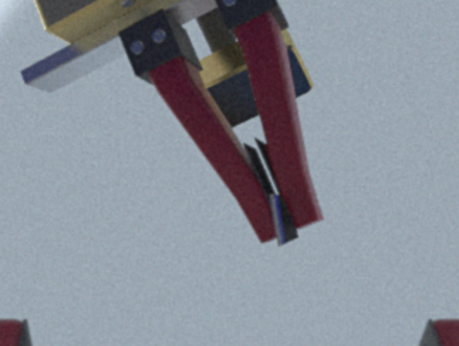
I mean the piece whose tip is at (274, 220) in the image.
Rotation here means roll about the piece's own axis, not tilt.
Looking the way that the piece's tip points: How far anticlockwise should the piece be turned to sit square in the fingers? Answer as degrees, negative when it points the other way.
-15
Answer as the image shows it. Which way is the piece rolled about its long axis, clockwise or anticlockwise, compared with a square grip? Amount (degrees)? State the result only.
clockwise, 15°
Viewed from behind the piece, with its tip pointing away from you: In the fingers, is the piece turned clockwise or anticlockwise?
anticlockwise
